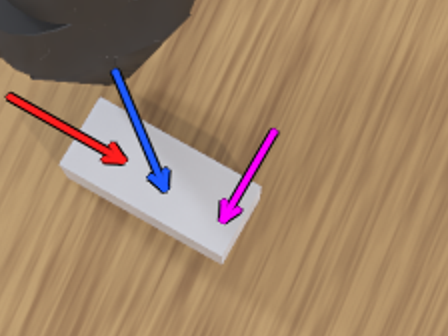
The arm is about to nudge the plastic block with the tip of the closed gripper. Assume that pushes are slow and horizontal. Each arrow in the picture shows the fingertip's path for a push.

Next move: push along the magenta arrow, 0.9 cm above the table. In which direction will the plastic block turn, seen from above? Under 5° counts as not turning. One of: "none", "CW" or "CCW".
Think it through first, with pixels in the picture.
The push goes from (274, 131) to (223, 219).
In the picture, it goes mostly down.
The center of mass is at (162, 182).
The push's line passes right of the center of mass.
Pushing down, right of the center of mass, turns it clockwise.
Answer: CW
